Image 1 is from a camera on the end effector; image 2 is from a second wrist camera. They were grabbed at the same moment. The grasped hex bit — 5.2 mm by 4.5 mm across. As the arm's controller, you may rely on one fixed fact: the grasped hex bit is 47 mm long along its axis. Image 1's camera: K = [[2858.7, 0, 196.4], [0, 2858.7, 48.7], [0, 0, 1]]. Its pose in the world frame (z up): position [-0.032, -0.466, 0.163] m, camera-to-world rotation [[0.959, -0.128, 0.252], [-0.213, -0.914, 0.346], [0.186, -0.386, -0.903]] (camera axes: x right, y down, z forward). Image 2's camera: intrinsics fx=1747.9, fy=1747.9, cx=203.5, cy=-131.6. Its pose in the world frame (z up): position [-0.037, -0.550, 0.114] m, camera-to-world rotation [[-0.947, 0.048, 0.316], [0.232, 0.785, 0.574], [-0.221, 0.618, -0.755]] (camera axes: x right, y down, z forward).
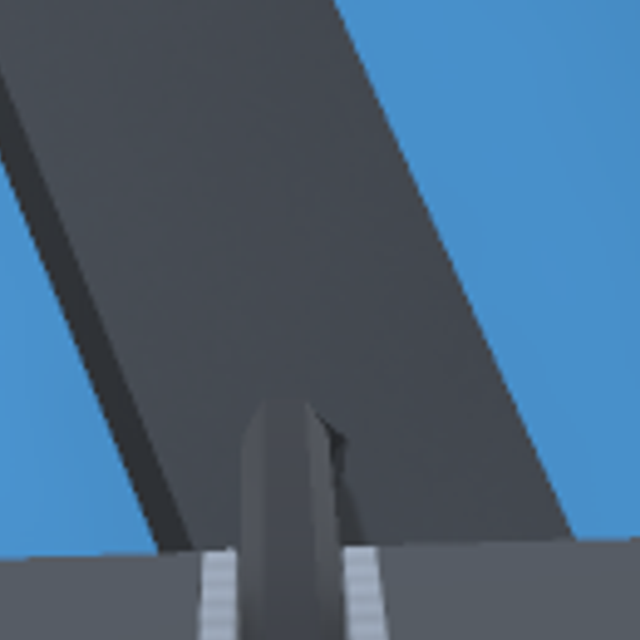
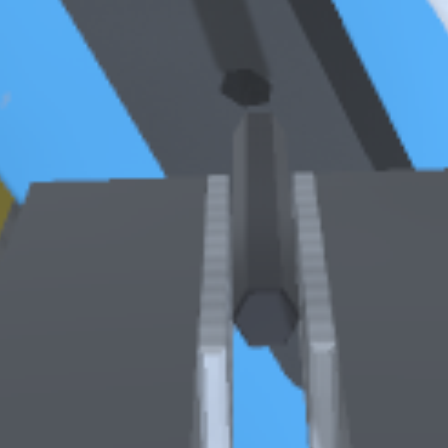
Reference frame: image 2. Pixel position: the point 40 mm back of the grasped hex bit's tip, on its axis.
[264, 283]
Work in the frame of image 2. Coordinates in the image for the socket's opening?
[245, 87]
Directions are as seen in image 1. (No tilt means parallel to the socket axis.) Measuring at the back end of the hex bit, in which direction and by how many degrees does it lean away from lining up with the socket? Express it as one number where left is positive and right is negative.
+10°
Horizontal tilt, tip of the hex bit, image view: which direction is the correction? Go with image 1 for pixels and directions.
Left
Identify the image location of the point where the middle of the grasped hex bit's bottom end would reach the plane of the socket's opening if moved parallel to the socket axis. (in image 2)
[271, 88]
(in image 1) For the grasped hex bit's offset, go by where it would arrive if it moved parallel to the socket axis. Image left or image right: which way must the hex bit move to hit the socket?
Image right
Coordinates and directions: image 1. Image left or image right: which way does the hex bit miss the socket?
Image left
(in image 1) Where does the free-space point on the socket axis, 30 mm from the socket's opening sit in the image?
[429, 309]
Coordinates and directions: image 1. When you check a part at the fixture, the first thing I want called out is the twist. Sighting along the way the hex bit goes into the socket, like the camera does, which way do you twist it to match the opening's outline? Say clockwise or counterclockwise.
counterclockwise
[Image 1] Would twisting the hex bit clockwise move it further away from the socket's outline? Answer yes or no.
Yes
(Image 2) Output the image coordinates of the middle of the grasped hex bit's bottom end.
[259, 133]
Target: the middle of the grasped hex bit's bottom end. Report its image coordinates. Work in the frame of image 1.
[285, 434]
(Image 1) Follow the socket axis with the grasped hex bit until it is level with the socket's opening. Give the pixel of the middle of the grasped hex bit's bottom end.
[263, 461]
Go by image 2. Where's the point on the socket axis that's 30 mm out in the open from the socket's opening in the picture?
[178, 326]
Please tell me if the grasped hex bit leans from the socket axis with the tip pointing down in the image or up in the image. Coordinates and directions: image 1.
up
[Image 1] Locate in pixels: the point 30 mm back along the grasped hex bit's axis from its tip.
[291, 596]
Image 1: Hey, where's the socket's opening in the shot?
[305, 454]
